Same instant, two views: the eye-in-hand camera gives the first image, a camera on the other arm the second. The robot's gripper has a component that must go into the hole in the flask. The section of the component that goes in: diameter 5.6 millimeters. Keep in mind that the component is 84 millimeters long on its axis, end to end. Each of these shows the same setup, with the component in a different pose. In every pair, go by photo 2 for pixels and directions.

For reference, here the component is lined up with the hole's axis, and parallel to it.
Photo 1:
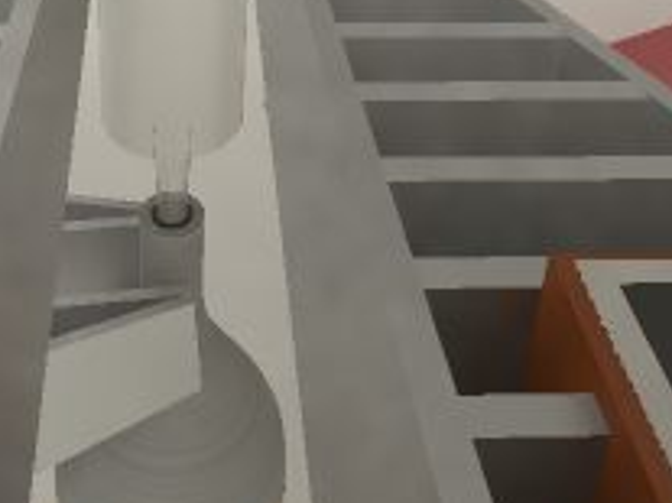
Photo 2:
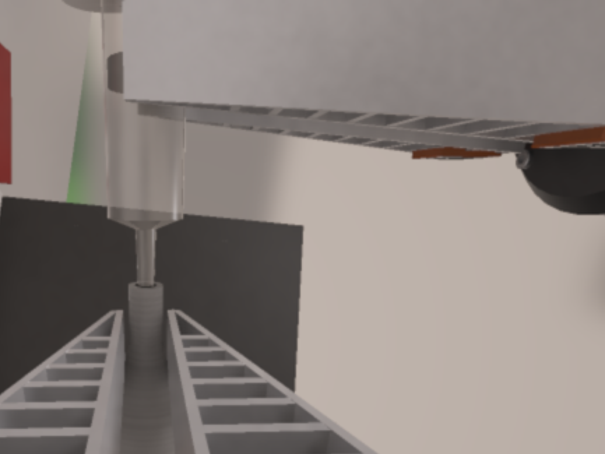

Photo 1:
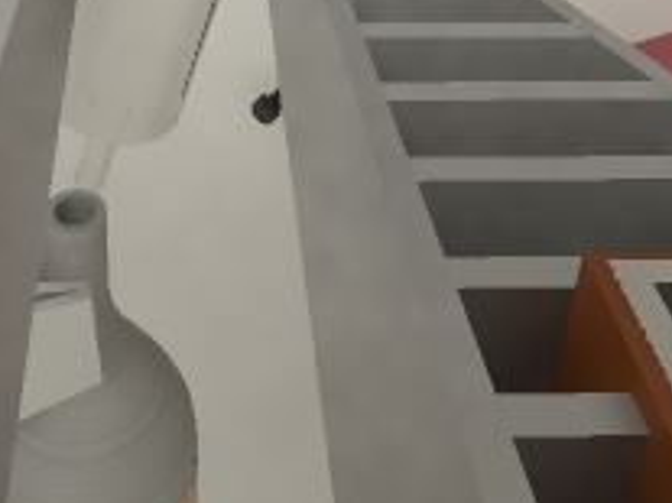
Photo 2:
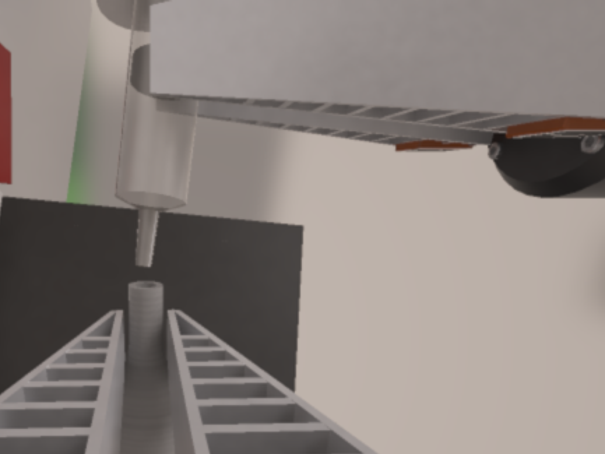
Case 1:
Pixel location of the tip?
x=143, y=266

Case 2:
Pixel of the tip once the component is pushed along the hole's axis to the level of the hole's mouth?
x=143, y=283
